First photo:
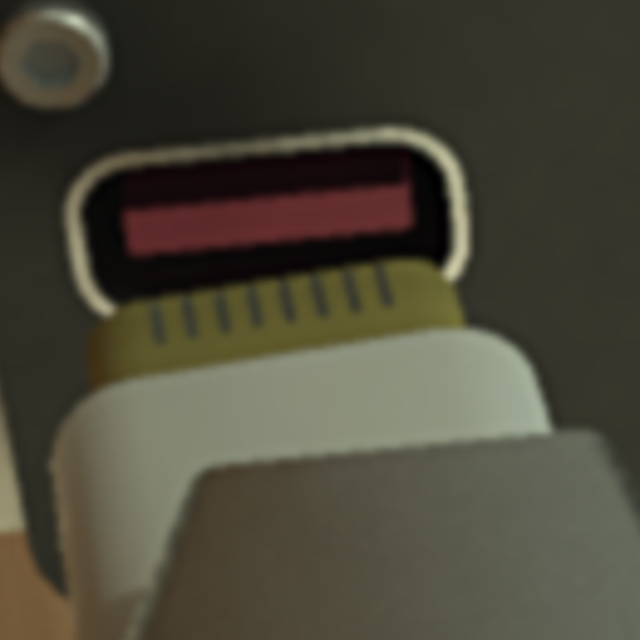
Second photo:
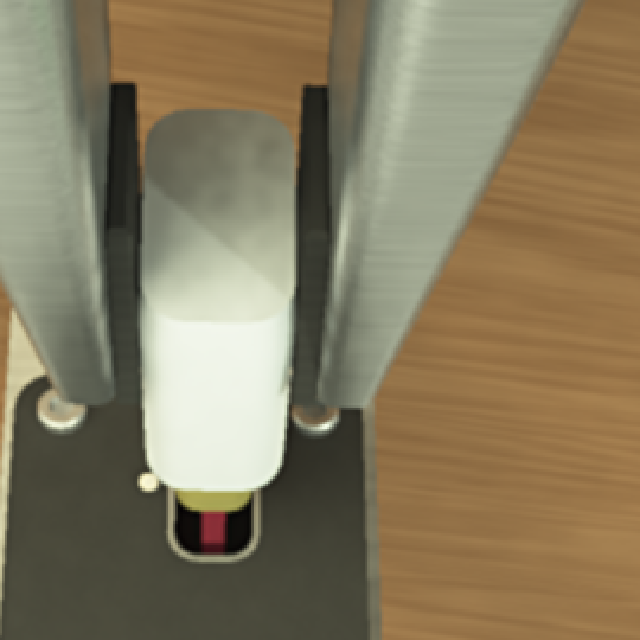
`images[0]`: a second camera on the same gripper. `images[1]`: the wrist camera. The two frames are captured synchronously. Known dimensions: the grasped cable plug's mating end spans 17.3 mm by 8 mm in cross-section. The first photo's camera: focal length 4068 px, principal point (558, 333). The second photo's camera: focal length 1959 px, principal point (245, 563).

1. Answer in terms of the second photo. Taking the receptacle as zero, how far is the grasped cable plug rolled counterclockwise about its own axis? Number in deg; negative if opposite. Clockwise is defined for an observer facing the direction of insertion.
0

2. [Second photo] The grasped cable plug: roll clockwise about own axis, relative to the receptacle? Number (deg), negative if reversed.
0

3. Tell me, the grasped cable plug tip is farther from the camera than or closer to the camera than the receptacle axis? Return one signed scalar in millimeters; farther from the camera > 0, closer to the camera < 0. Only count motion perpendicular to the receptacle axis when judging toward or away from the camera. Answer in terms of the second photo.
0

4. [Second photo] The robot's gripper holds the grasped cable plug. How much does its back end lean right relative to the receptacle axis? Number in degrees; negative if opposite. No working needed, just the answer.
0

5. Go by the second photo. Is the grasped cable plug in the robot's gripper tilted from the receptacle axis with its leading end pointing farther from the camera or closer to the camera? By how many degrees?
Farther, 7°

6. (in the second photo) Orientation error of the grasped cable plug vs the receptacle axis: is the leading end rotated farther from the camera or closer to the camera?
Farther

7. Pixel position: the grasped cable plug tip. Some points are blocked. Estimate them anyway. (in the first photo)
(275, 351)

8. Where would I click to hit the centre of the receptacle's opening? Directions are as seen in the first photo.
(268, 228)

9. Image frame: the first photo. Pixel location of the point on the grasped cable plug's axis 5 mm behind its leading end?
(288, 410)

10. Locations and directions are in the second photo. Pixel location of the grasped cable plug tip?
(214, 435)

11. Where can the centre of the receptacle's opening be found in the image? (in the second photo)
(214, 483)

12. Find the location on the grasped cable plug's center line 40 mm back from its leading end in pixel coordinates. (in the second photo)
(218, 242)

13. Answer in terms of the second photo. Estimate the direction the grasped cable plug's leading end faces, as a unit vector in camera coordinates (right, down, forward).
[-0.02, 0.35, 0.94]

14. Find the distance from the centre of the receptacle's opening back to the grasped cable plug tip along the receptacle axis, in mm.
11 mm

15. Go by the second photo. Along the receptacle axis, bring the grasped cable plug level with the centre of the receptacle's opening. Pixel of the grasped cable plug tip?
(213, 486)

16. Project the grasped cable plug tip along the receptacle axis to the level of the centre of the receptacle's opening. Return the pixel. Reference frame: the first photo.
(275, 228)
